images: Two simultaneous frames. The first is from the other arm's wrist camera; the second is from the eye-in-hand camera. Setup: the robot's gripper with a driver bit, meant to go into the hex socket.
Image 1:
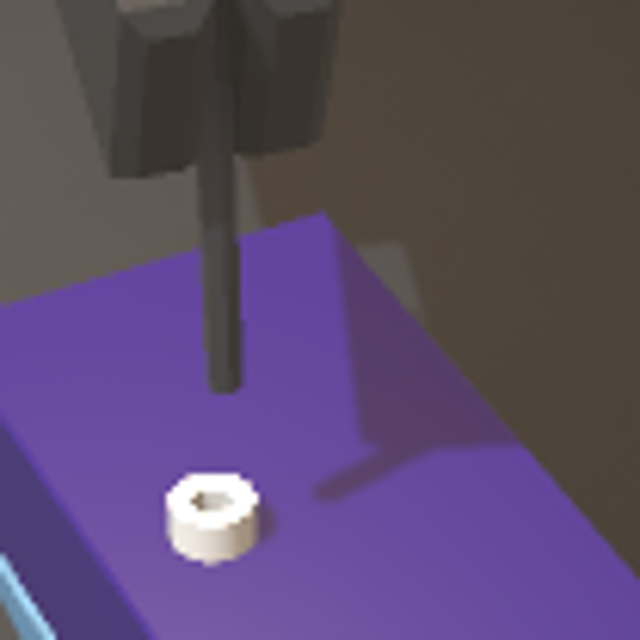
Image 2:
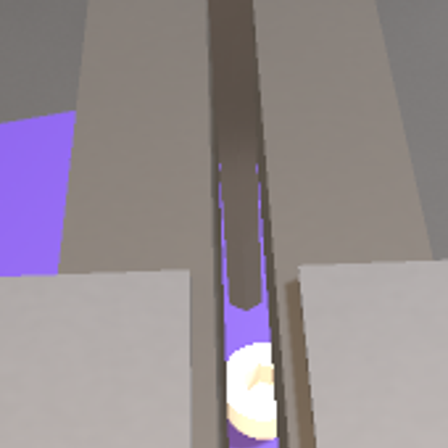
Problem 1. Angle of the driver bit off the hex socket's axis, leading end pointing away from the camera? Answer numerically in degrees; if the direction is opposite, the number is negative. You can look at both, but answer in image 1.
0
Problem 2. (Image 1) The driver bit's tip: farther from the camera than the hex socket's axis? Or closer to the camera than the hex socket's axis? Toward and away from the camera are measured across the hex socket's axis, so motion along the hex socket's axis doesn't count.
Closer
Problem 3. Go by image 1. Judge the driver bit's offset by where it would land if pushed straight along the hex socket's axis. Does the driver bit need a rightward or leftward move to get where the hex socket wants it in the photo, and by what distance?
Leftward, 1.5 mm
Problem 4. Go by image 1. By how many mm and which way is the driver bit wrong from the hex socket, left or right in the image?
1.5 mm right
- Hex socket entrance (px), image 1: [211, 499]
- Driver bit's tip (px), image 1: [225, 385]
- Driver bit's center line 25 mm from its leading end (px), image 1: [213, 119]
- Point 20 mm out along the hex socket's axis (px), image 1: [202, 300]
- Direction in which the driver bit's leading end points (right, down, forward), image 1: [0.08, 0.74, 0.67]
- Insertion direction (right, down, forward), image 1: [0.08, 0.74, 0.67]
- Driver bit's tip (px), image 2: [245, 295]
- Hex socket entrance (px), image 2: [263, 381]
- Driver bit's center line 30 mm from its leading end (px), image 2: [233, 81]
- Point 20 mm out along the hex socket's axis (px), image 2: [258, 266]
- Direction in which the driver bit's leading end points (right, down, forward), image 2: [0.09, 0.67, 0.74]
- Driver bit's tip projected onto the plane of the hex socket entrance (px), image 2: [249, 364]
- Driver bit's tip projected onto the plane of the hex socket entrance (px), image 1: [230, 507]
